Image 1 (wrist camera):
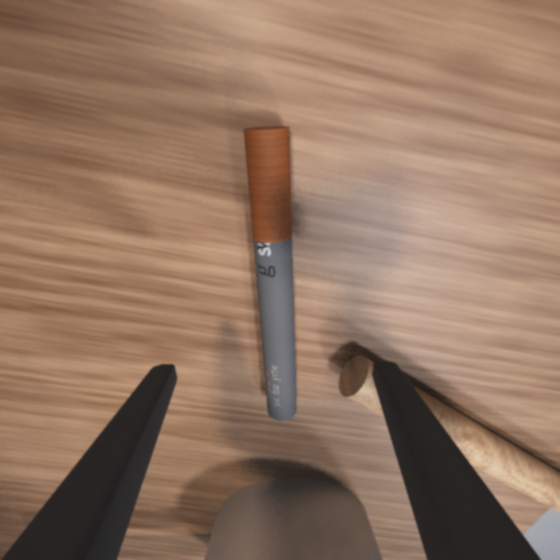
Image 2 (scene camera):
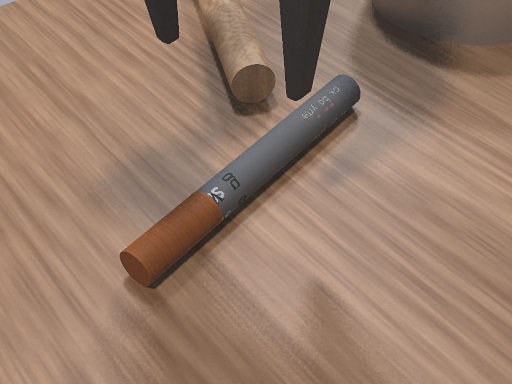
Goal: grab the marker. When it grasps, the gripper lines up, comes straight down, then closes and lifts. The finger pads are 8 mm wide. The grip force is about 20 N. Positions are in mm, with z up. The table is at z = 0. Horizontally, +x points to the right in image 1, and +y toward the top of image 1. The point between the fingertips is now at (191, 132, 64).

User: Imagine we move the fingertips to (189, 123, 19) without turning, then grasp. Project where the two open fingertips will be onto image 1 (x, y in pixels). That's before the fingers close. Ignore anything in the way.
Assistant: (203, 311) and (339, 308)

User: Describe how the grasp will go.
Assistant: The fingers miss it, and close on air.

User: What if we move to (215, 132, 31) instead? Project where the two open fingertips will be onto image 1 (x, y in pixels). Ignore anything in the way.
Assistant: (263, 311) and (416, 308)

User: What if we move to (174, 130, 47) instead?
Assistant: (140, 340) and (309, 337)

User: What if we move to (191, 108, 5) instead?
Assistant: (217, 322) and (336, 320)
